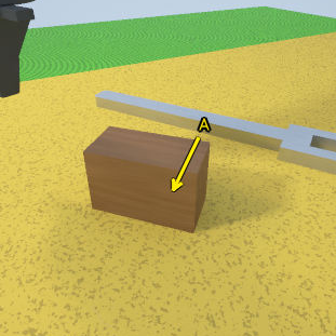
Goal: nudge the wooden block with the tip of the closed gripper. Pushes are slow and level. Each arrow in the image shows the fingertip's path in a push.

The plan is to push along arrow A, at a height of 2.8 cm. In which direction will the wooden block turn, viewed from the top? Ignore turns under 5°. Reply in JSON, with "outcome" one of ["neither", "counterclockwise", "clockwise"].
{"outcome": "clockwise"}
